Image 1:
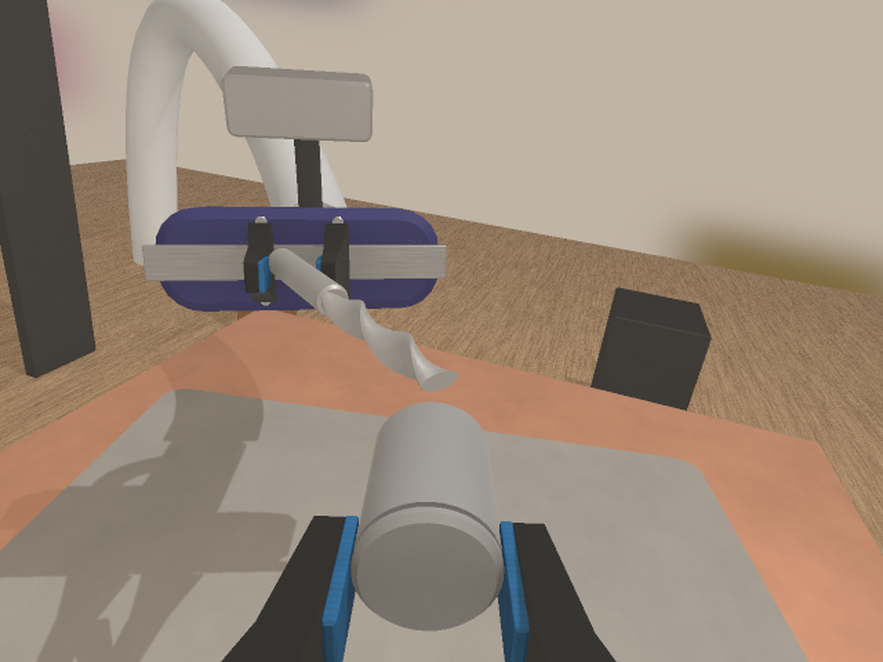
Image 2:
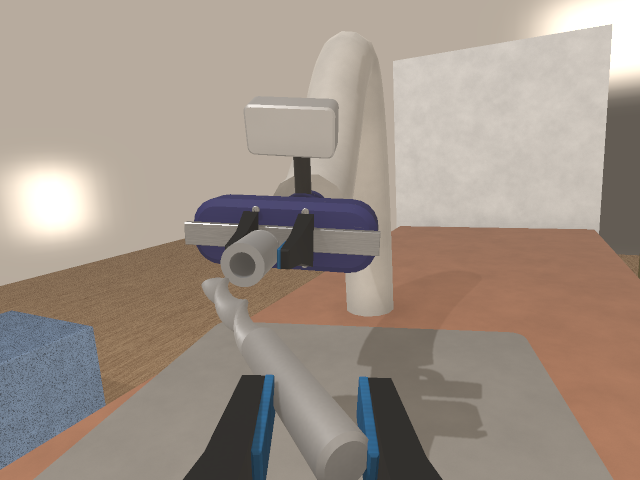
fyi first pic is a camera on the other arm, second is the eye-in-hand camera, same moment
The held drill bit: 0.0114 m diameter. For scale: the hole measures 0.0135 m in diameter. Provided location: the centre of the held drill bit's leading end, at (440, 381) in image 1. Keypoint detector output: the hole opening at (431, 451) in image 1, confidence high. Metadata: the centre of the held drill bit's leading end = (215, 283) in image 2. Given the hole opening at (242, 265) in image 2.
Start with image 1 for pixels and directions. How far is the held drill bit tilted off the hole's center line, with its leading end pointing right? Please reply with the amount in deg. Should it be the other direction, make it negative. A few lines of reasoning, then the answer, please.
Leading end at (440, 381)
50 mm back along its center line: (351, 314)
If it were straight, that would be at (441, 313)
The difference has a component of 87.5 px left
At about 3.06 px/mm, that's 87.5 / 3.06 = 28.6 mm
Its back end leans asin(28.6 / 50) = 35° that way, so its leading end points right
Final answer: +35

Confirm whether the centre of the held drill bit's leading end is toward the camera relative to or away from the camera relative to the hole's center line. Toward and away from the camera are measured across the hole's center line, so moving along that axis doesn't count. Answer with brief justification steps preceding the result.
Image 1: leading end at (440, 381), hole at (431, 451)
Image 2: leading end at (215, 283), hole at (242, 265)
Let g be the gap along the axis, d the offset away from image 1's camera, and s the offset to the right in image 1
s ≈ 1.5 mm
In image 1 it looks 17.4 mm out along the axis: 0.56 g - 0.83 d + 0.01 s = 17.4
In image 2 it looks 13.7 mm out along the axis: 0.44 g + 0.61 d + 0.66 s = 13.7
Solving: g = 29.9 mm, d = -0.8 mm
Final answer: toward

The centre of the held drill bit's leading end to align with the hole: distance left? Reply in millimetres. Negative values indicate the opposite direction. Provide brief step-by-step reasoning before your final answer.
Leading end at (440, 381), hole at (431, 451)
Gap along the axis ≈ 29.9 mm
Pushed straight in, it lands at (439, 449)
Its miss has a component of 7.6 px right
Scale that way ≈ 4.95 px/mm
Offset = 7.6 / 4.95 = 1.5 mm
Final answer: +1.5

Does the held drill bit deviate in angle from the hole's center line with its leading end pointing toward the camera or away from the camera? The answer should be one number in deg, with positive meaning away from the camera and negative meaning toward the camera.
+3
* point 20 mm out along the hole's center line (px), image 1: (433, 403)
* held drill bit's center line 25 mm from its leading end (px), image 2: (228, 302)
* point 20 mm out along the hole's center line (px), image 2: (227, 278)
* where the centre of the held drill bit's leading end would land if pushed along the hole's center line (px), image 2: (239, 263)
